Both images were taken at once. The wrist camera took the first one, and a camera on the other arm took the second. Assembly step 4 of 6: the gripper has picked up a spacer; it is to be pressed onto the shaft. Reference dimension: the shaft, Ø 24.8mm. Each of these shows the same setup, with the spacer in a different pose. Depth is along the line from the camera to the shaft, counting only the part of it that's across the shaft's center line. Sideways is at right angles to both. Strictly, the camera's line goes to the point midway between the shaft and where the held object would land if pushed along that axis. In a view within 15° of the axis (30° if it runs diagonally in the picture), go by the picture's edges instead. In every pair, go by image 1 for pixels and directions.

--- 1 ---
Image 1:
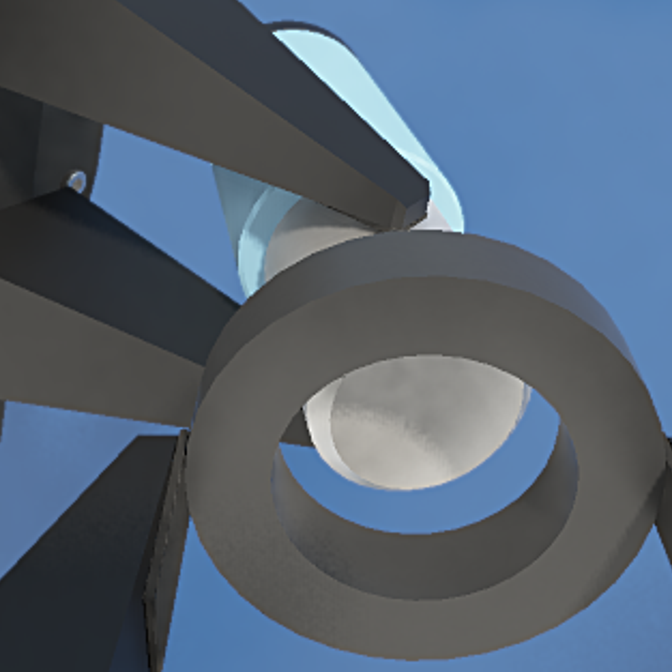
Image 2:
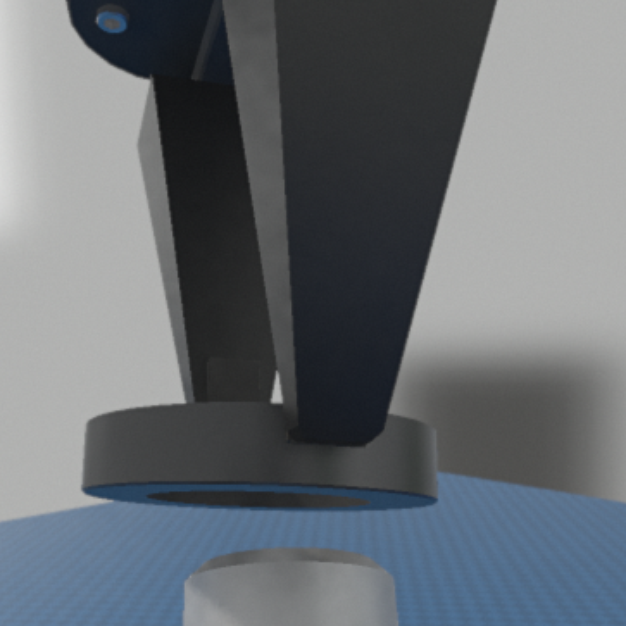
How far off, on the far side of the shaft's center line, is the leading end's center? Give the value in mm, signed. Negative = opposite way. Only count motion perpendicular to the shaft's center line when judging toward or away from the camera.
-5.4
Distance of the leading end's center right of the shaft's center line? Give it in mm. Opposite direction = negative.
-1.6
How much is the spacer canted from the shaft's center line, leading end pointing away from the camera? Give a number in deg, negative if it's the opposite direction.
5

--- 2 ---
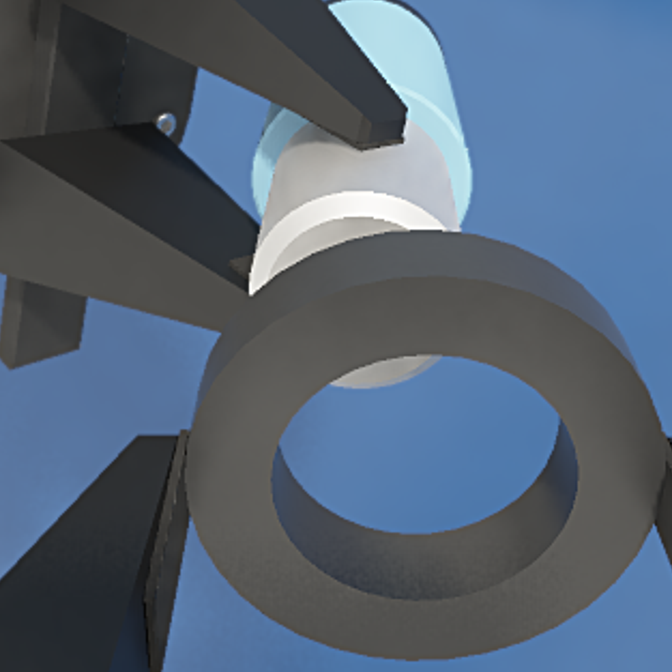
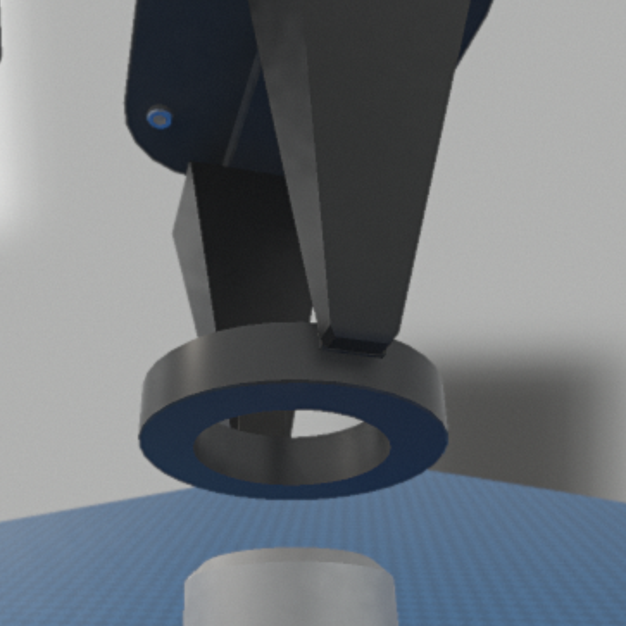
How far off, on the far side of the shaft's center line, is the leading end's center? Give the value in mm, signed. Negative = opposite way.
3.1
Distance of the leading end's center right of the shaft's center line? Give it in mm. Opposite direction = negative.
5.5
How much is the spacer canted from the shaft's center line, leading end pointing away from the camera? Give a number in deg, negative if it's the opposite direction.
-3

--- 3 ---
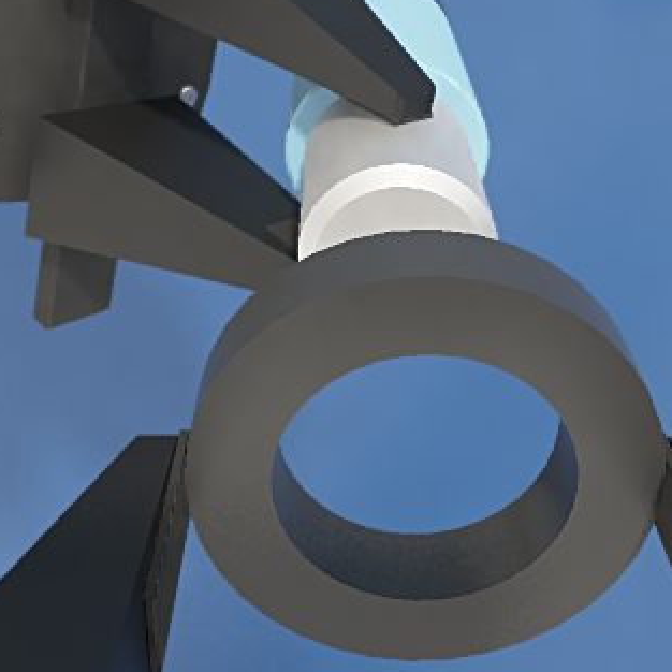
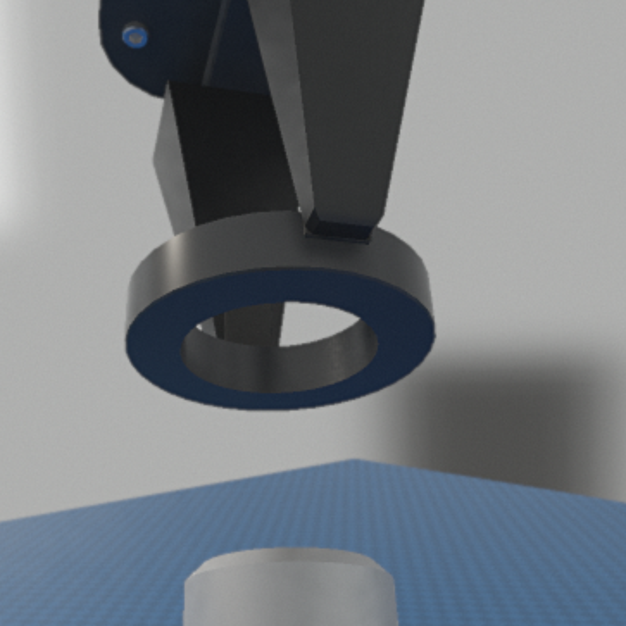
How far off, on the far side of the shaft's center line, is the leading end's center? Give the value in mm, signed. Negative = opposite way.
0.0
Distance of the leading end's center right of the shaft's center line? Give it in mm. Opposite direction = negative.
0.0
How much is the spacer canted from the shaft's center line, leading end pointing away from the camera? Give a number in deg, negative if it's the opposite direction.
0

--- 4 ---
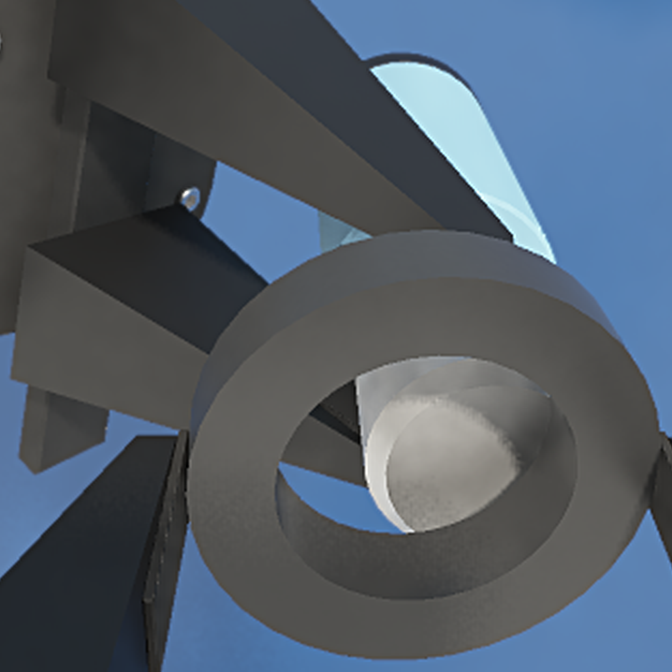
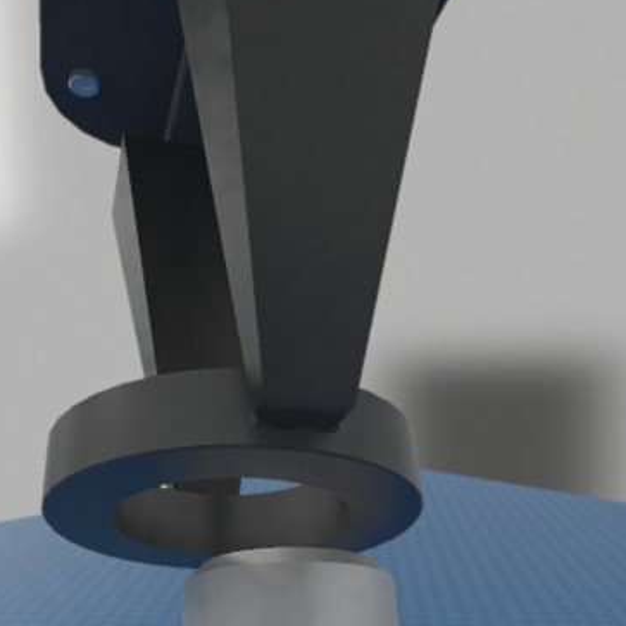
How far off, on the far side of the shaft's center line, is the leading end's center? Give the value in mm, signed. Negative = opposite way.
-10.3
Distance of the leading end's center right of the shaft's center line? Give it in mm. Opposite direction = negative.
-6.2
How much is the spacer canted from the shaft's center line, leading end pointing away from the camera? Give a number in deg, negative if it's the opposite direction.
-1
